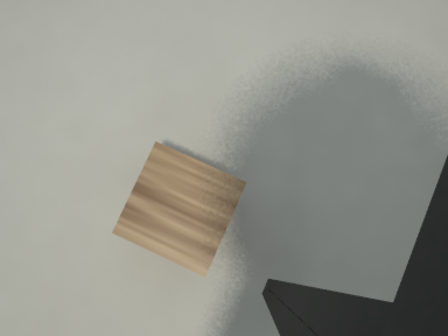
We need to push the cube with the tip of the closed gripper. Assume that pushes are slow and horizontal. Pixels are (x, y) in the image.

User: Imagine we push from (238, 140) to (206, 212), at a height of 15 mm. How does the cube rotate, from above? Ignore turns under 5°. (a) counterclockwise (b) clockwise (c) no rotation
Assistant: b
